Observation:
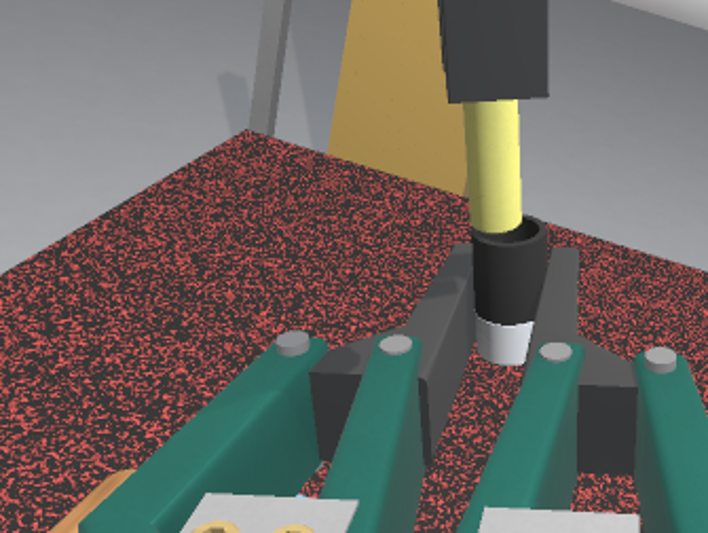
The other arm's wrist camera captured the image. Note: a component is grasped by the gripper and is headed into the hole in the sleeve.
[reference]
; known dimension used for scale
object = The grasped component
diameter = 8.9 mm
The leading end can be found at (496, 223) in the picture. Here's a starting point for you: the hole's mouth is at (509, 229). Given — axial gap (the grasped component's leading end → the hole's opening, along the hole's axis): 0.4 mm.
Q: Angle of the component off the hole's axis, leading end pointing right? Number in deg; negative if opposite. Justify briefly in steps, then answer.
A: Leading end at (496, 223)
20 mm back along its center line: (491, 118)
If it were straight, that would be at (492, 115)
The difference has a component of 1.6 px left
At about 6.08 px/mm, that's 1.6 / 6.08 = 0.3 mm
Its tail end leans asin(0.3 / 20) = 1° that way, so its leading end points right
Answer: 1
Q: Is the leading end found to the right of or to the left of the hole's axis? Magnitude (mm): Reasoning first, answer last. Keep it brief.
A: Leading end at (496, 223), hole at (509, 229)
Gap along the axis ≈ 0.4 mm
Pushed straight in, it lands at (496, 225)
Its miss has a component of 12.9 px left
Scale that way ≈ 5.75 px/mm
Offset = 12.9 / 5.75 = 2.2 mm
Answer: Left, 2.2 mm
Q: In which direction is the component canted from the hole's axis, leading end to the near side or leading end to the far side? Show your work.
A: Leading end at (496, 223)
20 mm back along its center line: (491, 118)
If it were straight, that would be at (492, 115)
The difference has a component of 2.5 px to the near side
At about 1.96 px/mm, that's 2.5 / 1.96 = 1.3 mm
Its tail end leans asin(1.3 / 20) = 4° that way, so its leading end points to the far side
Answer: Far side
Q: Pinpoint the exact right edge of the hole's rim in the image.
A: (539, 228)
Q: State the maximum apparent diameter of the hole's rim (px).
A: 61 px
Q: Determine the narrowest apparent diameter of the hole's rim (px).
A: 26 px
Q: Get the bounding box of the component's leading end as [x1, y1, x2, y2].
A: [475, 213, 517, 234]
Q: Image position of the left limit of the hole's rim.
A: (478, 230)
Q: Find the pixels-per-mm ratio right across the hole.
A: 5.8
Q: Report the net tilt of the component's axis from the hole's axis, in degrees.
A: 4 deg
